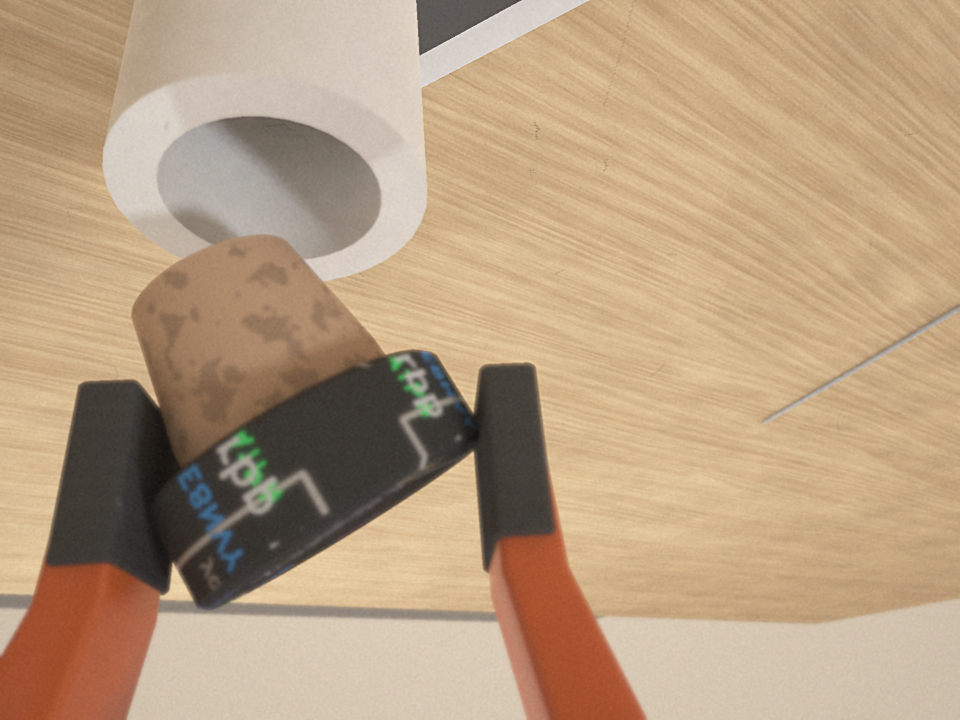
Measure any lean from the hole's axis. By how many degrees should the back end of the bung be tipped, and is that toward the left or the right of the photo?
31.3°, toward the left.
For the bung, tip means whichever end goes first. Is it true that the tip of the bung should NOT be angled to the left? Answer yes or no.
yes
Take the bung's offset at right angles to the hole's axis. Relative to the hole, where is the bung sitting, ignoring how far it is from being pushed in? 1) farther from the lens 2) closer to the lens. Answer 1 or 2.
1
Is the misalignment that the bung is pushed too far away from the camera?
Yes
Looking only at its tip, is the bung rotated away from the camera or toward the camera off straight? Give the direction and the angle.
Toward the camera, 5.4°
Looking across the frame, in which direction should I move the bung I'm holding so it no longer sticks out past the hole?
To the right.
